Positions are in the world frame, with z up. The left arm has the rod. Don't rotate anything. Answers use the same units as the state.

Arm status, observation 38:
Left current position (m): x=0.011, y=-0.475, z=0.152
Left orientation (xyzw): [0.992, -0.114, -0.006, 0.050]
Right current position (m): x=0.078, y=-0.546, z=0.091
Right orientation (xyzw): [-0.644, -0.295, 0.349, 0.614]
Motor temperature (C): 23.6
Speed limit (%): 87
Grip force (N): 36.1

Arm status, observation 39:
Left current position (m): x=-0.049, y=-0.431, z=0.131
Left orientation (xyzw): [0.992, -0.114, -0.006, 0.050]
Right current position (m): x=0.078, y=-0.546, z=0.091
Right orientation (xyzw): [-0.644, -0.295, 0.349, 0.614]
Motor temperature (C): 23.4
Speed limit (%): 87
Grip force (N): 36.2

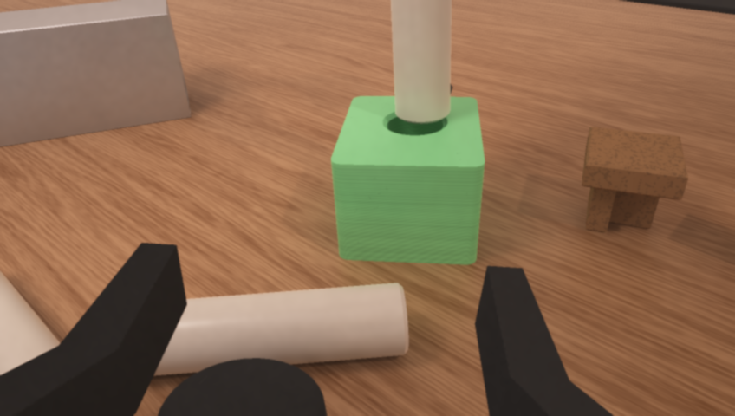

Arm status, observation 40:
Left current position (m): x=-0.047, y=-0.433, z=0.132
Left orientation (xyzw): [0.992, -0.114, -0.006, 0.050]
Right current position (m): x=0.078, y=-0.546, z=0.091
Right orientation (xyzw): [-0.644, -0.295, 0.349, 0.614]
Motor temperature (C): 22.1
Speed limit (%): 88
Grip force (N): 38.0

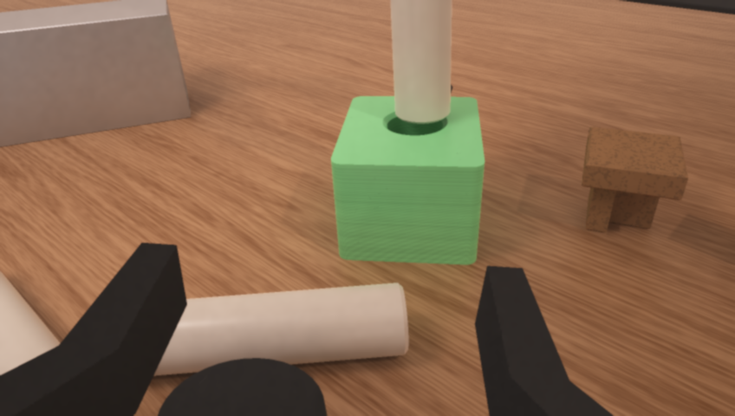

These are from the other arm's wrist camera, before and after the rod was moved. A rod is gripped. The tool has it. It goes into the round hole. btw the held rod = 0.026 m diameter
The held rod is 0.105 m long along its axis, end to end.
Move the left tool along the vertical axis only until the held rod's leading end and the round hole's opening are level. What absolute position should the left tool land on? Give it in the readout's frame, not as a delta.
x=-0.047, y=-0.433, z=0.130
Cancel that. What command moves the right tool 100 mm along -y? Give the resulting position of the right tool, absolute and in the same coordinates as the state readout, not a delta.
x=0.078, y=-0.646, z=0.091
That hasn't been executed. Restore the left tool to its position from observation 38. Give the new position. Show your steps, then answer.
Now at x=-0.047, y=-0.433, z=0.132
Move by x=0.058, y=-0.042, z=0.020
x: -0.047 + 0.058 = 0.011
y: -0.433 - 0.042 = -0.475
z: 0.132 + 0.020 = 0.152
=> x=0.011, y=-0.475, z=0.152
